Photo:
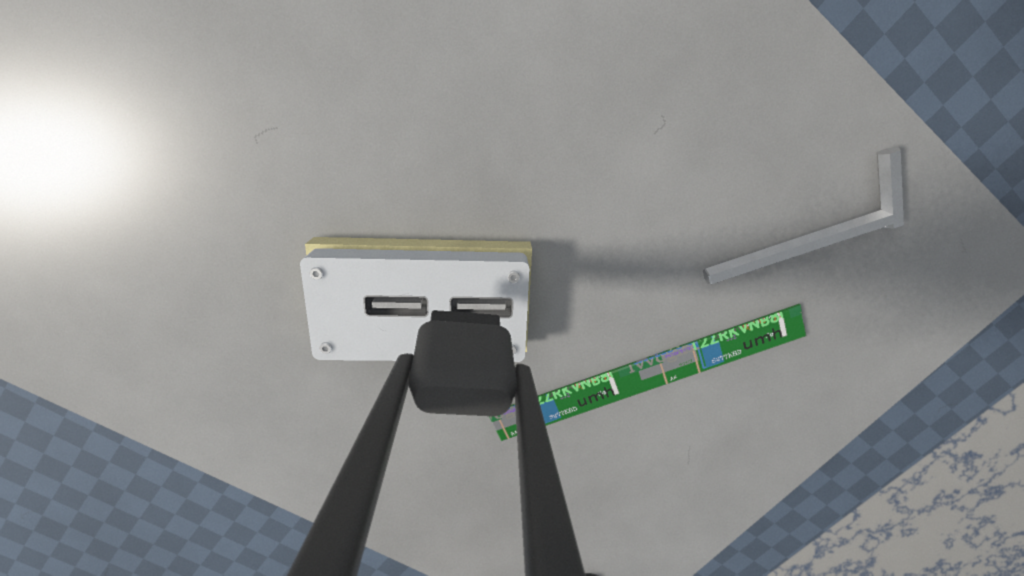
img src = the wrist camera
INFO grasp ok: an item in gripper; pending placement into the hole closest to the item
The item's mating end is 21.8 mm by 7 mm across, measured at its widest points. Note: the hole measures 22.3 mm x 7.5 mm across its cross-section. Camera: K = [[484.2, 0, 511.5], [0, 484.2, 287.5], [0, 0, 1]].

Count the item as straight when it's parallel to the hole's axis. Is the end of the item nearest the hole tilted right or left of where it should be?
left
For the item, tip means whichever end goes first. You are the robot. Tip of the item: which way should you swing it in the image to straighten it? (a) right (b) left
a
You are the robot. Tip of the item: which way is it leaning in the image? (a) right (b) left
b
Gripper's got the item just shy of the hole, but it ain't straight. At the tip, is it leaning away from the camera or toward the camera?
Toward
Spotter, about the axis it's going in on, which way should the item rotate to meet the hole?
Counterclockwise
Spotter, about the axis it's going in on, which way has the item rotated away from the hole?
Clockwise
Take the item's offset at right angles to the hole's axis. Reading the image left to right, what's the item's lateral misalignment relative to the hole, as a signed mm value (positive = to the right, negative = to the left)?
-5.1 mm
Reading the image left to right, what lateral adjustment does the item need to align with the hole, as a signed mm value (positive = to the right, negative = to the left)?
+5.1 mm
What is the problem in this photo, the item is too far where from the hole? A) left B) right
A
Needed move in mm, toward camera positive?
-4.1 mm
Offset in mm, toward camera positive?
4.1 mm
